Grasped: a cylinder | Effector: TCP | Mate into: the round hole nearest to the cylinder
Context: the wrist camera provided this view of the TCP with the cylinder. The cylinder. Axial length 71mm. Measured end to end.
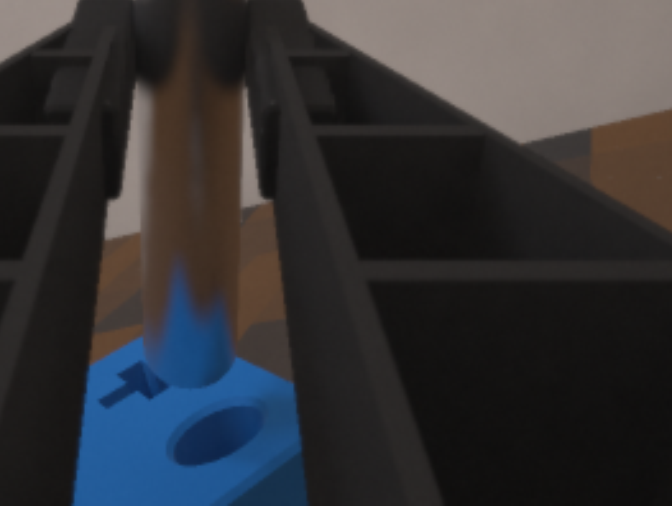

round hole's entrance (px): (216, 428)
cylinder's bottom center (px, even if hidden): (190, 348)
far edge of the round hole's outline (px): (209, 407)
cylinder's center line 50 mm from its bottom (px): (190, 82)
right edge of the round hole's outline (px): (260, 408)
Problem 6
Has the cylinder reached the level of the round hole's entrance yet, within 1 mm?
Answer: no
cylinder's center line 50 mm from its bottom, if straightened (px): (93, 52)
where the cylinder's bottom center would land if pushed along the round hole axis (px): (216, 429)
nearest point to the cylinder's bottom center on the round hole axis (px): (190, 347)
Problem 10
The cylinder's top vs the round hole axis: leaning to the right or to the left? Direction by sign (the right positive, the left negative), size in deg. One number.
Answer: +13
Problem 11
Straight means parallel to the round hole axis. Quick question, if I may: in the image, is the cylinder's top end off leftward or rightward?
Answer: It is off 13° rightward.
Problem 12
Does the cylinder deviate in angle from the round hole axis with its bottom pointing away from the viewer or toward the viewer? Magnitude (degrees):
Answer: away, 33 degrees
